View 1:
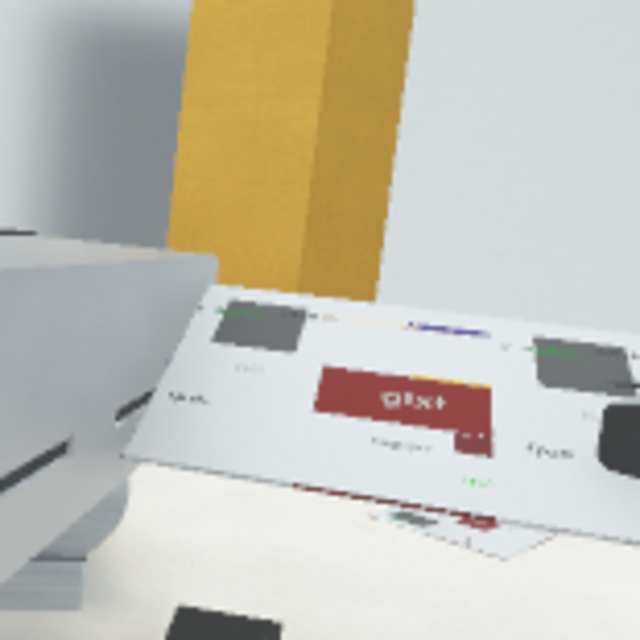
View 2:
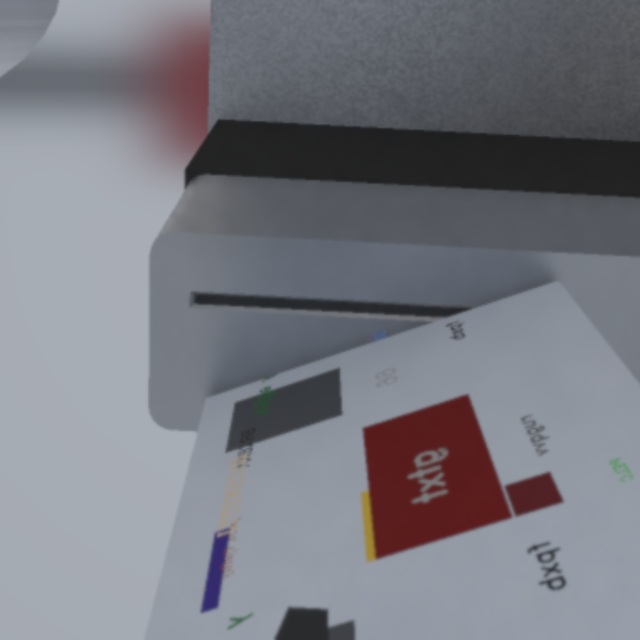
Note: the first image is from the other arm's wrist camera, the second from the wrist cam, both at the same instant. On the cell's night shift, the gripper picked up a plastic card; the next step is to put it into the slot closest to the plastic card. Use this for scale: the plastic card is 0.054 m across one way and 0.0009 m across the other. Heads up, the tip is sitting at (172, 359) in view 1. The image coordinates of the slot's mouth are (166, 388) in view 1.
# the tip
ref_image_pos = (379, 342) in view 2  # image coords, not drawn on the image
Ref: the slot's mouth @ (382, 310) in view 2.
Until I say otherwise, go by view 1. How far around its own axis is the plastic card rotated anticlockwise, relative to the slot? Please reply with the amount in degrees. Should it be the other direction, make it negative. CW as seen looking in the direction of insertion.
23
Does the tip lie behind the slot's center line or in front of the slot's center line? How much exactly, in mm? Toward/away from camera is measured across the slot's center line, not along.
in front, 0.7 mm
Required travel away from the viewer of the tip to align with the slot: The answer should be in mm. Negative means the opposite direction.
0.7
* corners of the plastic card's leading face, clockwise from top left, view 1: (207, 287), (207, 291), (124, 453), (124, 448)
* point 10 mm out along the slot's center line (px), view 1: (227, 397)
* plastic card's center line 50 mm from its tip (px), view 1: (500, 404)
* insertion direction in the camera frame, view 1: [-0.96, -0.13, 0.25]
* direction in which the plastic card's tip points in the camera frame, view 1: [-0.96, -0.13, 0.25]
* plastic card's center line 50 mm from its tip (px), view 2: (416, 562)
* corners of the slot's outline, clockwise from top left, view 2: (198, 295), (567, 315), (565, 325), (198, 305)
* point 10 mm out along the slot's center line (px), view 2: (387, 337)
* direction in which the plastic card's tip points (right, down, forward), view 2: [0.02, -0.26, 0.96]
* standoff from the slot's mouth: 0.4 mm
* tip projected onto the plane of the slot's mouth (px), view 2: (379, 341)
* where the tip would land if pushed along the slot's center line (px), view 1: (169, 358)
